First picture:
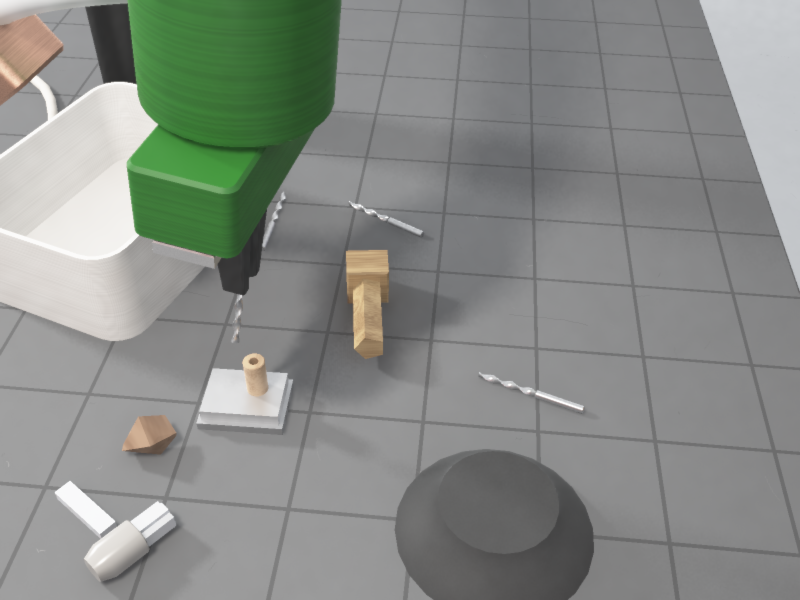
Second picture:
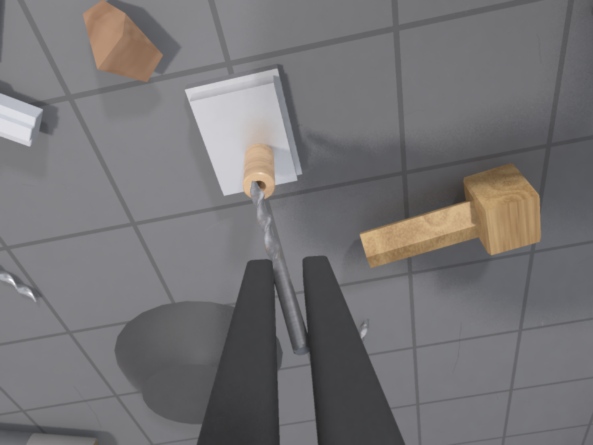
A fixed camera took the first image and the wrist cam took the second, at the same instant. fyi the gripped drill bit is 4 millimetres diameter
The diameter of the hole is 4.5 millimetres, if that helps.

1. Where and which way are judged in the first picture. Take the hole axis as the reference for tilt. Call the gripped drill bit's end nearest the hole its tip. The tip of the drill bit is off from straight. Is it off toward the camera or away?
toward

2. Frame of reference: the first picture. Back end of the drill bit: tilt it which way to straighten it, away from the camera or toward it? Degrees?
Toward the camera, 6°

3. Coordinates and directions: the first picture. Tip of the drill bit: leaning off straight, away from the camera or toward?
Toward

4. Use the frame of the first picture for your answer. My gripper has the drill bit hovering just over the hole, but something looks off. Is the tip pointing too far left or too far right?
Too far left.

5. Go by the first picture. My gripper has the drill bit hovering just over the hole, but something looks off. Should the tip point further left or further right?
Further right.

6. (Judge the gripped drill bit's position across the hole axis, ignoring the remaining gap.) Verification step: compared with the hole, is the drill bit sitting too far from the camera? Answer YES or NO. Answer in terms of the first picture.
YES

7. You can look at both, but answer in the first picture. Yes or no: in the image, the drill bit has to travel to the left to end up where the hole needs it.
No

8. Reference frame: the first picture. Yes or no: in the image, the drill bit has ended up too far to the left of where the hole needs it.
Yes

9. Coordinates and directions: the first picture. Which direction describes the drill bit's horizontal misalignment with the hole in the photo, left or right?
Left
